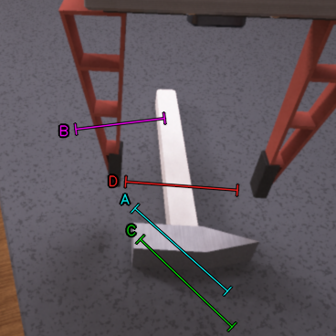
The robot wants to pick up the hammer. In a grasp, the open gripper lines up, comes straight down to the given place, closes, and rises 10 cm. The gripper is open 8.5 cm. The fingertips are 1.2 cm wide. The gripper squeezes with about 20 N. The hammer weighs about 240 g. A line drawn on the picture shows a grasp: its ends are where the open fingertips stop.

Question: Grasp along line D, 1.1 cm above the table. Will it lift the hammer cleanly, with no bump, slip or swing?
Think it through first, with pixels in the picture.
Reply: Open fingertips: (125, 181) and (237, 190)
Way in: clear.
The fingers overlap it by 0.4 cm from their tips.
Width at the pads: 1.7 cm
Once gripped, the pads press on it head-on.
Weight: about 240 g
Center of mass: (179, 231), 4.4 cm horizontally from the middle of where it's gripped
The pads can hold that.
Answer: Yes
